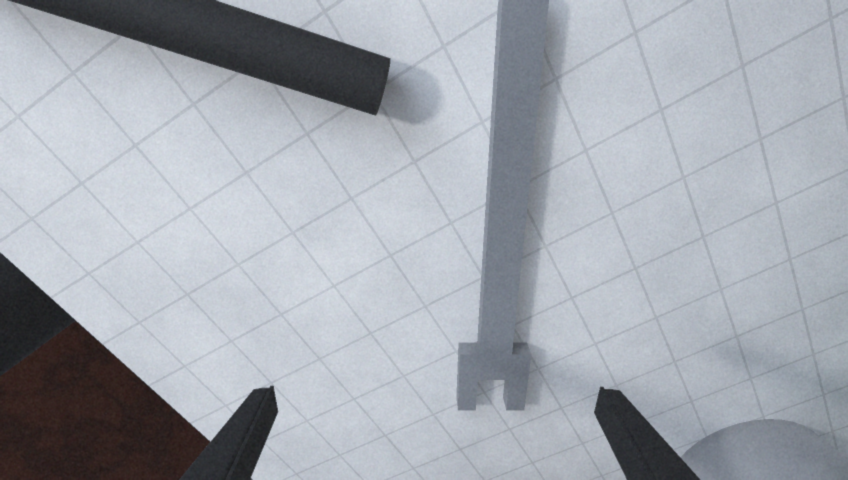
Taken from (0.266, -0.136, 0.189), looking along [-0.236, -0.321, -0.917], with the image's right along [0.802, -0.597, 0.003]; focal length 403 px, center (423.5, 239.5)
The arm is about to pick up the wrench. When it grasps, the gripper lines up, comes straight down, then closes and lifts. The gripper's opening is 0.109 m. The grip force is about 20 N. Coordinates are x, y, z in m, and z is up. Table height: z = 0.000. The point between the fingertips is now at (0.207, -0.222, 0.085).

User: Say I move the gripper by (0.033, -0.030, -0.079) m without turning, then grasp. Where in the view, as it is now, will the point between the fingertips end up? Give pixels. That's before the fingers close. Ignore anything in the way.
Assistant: (515, 290)

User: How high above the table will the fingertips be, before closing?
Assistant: 0.006 m

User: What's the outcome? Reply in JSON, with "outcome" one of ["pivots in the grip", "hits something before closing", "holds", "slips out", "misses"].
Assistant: {"outcome": "holds"}

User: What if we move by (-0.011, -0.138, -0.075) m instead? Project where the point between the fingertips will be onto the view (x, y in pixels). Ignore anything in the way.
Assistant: (547, 449)

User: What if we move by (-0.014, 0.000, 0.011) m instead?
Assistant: (403, 443)

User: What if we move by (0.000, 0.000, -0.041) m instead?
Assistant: (433, 327)

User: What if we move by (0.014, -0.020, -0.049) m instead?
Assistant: (482, 329)

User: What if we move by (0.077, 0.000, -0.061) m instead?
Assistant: (576, 211)

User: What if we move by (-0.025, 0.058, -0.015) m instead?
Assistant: (275, 296)

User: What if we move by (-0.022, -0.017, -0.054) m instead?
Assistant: (416, 356)

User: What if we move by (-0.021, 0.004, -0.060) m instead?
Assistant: (392, 320)
